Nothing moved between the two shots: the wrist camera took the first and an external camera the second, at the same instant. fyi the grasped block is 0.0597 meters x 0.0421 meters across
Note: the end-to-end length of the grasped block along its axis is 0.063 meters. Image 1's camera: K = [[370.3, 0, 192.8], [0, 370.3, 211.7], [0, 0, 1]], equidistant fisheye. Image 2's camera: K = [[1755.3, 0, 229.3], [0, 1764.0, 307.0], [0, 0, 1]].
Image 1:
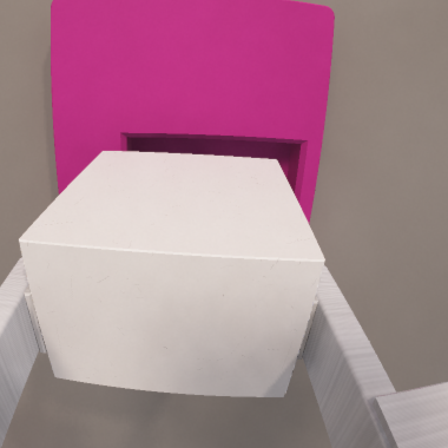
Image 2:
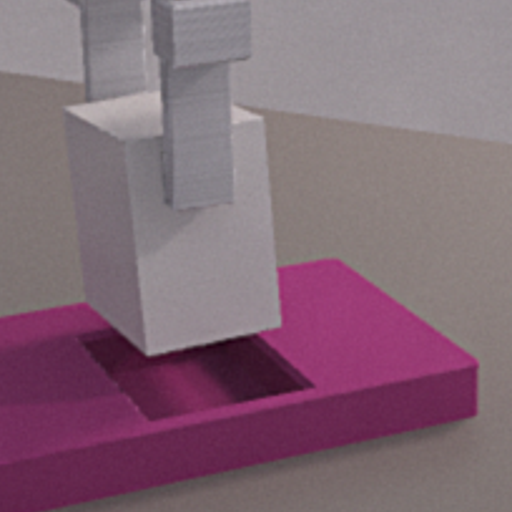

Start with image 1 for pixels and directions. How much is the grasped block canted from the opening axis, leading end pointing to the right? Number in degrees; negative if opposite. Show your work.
Leading end at (186, 210)
50 mm back along its center line: (172, 298)
If it were straight, that would be at (188, 294)
The difference has a component of 16.5 px to the left
At about 4.15 px/mm, that's 16.5 / 4.15 = 4.0 mm
Its rear end leans asin(4.0 / 50) = 5° that way, so its leading end points to the right
Final answer: 5
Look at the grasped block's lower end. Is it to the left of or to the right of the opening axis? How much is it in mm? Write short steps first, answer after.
Leading end at (186, 210), opening at (212, 201)
Gap along the axis ≈ 11.1 mm
Pushed straight in, it lands at (186, 198)
Its miss has a component of 25.3 px to the left
Scale that way ≈ 2.58 px/mm
Offset = 25.3 / 2.58 = 9.8 mm
Final answer: 9.8 mm left
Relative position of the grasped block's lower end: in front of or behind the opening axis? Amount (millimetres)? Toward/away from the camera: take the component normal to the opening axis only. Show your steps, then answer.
Image 1: leading end at (186, 210), opening at (212, 201)
Image 2: leading end at (180, 314), opening at (190, 360)
Let g be the gap along the axis, d the offset away from image 1's camera, and s the offset to the right in image 1
s ≈ -9.8 mm
In image 1 it looks 1.4 mm out along the axis: 0.39 g + 0.92 d + 0.08 s = 1.4
In image 2 it looks 14.1 mm out along the axis: 0.92 g - 0.18 d - 0.35 s = 14.1
Solving: g = 11.1 mm, d = -2.3 mm
Final answer: 2.3 mm in front
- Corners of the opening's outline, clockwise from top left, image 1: (125, 138), (302, 145), (285, 256), (129, 253)
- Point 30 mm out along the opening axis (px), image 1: (219, 238)
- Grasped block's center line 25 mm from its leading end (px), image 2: (171, 236)
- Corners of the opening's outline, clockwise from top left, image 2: (80, 336), (224, 309), (308, 386), (151, 418)
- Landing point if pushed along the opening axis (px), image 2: (181, 348)
